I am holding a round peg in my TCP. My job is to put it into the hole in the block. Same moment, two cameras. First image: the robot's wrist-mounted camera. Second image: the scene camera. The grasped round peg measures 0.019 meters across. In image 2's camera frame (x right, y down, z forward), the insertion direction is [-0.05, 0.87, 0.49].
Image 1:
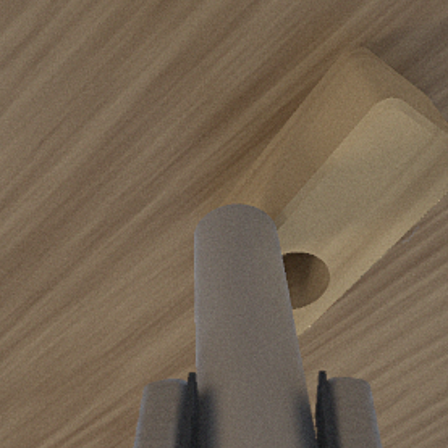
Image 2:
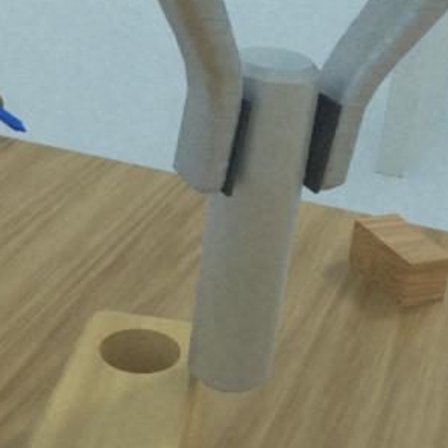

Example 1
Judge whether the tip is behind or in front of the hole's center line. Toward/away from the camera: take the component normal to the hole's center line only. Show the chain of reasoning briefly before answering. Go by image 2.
Image 2: tip at (227, 373), hole at (140, 350)
Image 1: tip at (235, 233), hole at (292, 282)
Let g be the gap along the axis, d the offset away from image 2's camera, and s the offset to the right in image 2
s ≈ 20.7 mm
In image 2 it looks -4.3 mm out along the axis: 0.84 g + 0.55 d - 0.03 s = -4.3
In image 1 it looks -9.7 mm across the axis (right is positive): -0.67 d - 0.74 s = -9.7
Solving: g = 1.1 mm, d = -8.4 mm
So: In front

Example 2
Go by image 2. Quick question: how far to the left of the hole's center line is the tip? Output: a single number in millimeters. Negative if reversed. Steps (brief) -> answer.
Tip at (227, 373), hole at (140, 350)
Gap along the axis ≈ 0.9 mm
Pushed straight in, it lands at (227, 377)
Its miss has a component of 88.9 px to the right
Scale that way ≈ 4.3 px/mm
Offset = 88.9 / 4.3 = 20.7 mm
So: -20.7
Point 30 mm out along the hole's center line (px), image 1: (315, 374)
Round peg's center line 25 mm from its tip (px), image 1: (243, 308)
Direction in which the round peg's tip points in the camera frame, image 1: [-0.11, -0.65, 0.75]
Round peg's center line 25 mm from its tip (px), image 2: (241, 277)
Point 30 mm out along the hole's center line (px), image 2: (145, 237)
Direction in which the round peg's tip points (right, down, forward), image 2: [-0.09, 0.87, 0.48]
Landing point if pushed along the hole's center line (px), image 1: (235, 231)
